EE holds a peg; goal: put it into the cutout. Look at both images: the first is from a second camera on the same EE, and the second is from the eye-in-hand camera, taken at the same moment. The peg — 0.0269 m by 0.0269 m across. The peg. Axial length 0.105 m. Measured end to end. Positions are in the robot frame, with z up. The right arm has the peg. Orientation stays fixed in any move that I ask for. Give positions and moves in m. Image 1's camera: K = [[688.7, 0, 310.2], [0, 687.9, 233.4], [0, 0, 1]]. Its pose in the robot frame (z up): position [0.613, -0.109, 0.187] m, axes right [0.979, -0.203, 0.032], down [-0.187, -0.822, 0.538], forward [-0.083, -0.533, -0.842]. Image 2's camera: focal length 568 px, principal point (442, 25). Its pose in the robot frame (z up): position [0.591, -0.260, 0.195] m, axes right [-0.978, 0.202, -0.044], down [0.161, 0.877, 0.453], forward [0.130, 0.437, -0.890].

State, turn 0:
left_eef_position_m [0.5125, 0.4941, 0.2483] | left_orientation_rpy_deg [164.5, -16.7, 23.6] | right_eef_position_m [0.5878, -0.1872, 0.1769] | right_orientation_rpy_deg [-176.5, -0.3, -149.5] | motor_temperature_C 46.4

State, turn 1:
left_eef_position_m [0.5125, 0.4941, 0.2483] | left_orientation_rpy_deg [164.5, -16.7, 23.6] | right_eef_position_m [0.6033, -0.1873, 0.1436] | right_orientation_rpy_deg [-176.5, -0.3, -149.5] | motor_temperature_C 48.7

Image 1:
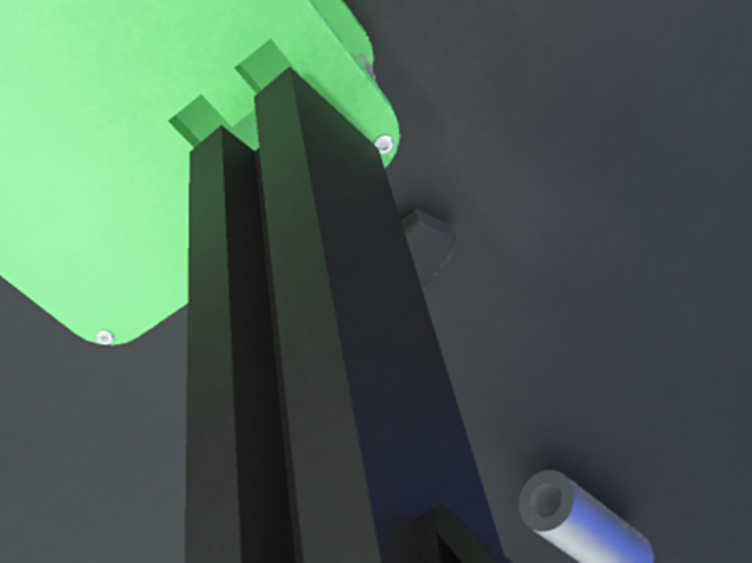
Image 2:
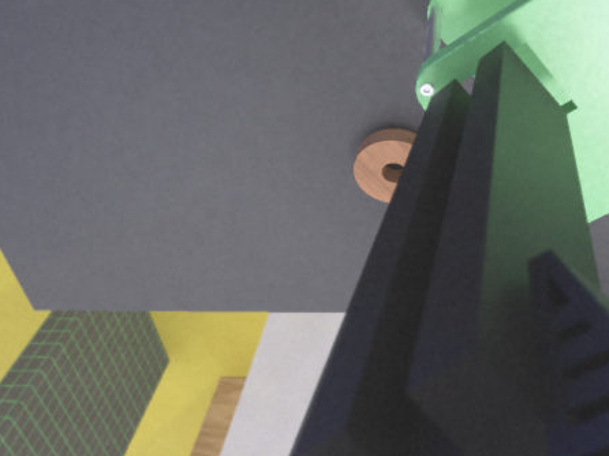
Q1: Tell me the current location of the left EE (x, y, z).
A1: [0.5125, 0.4941, 0.2483]
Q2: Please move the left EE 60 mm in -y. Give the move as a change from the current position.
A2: [0.0000, -0.0600, 0.0000]
